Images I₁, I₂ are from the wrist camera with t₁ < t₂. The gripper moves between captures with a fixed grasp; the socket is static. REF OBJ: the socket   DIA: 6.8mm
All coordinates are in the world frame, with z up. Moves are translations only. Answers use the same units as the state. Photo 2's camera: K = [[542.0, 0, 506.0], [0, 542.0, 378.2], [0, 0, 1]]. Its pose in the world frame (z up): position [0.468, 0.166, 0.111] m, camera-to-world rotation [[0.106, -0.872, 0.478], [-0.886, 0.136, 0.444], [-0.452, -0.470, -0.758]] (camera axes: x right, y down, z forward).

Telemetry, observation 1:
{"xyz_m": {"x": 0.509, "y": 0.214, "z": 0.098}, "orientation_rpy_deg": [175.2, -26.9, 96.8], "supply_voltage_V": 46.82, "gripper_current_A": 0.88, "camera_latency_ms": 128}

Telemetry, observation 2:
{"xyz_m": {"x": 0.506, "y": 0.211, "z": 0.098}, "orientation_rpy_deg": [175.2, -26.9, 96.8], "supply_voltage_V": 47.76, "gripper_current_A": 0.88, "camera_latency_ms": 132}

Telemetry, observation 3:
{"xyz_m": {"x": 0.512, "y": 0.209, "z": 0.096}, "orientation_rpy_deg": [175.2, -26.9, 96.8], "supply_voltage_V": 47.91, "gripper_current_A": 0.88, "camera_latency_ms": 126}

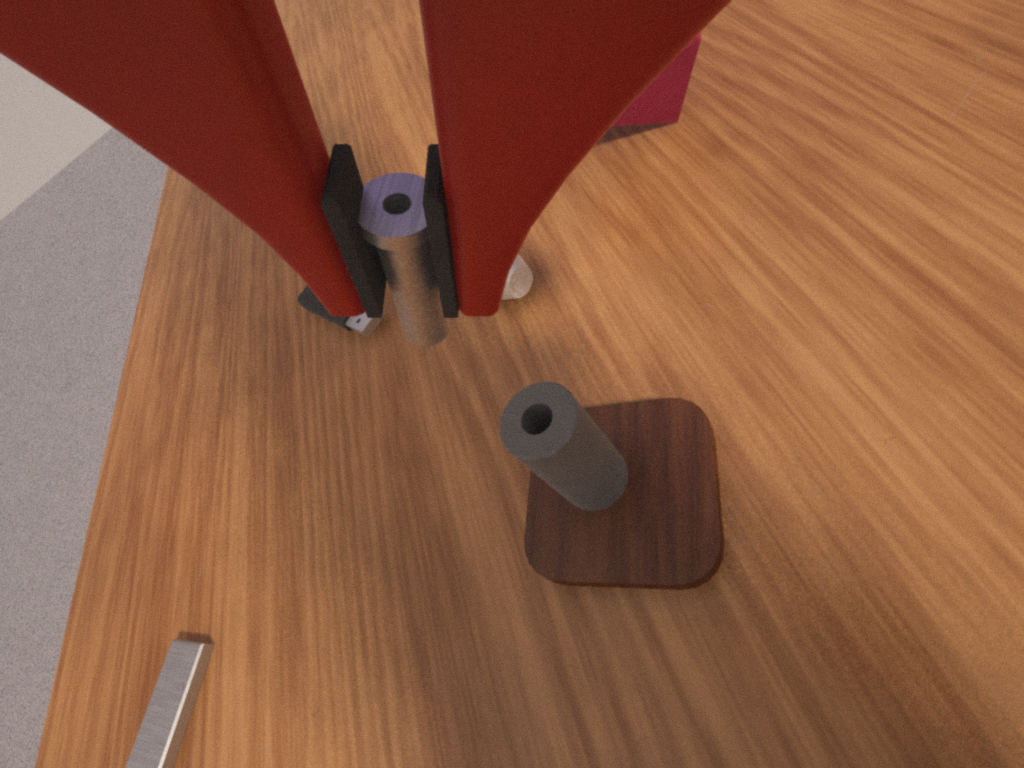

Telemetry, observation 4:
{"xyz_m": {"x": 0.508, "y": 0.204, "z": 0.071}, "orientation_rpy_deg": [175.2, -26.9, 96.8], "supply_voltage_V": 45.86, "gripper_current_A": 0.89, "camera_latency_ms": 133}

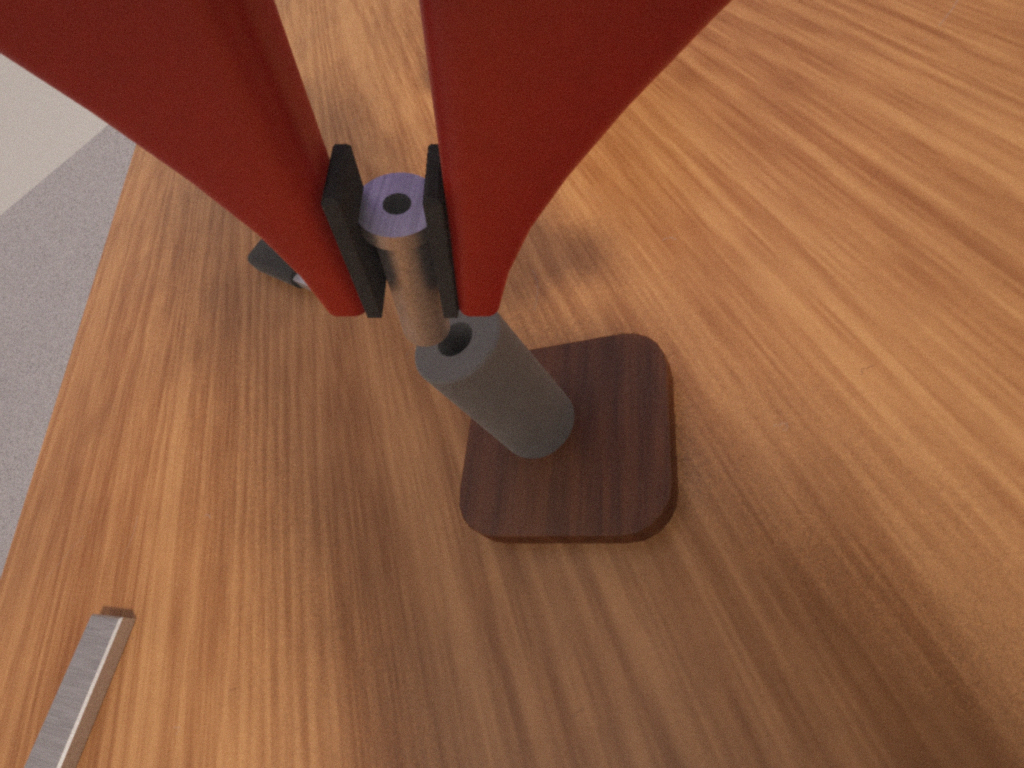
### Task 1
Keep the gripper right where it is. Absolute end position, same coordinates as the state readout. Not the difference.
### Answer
{"x": 0.508, "y": 0.204, "z": 0.071}

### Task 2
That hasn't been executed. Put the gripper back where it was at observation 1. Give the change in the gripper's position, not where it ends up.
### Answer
{"x": 0.001, "y": 0.010, "z": 0.027}
